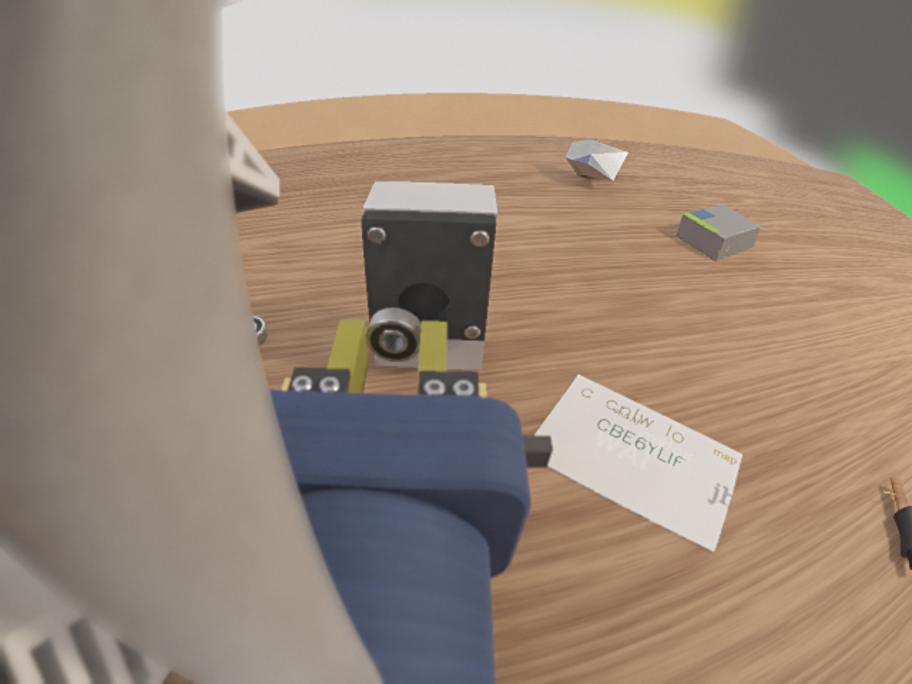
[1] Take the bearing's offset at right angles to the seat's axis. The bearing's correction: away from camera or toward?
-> Away from the camera.
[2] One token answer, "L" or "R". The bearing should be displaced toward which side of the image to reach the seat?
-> R
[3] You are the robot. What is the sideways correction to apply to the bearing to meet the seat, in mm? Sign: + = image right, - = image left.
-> +8.8 mm
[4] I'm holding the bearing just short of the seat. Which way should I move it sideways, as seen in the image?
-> Right.
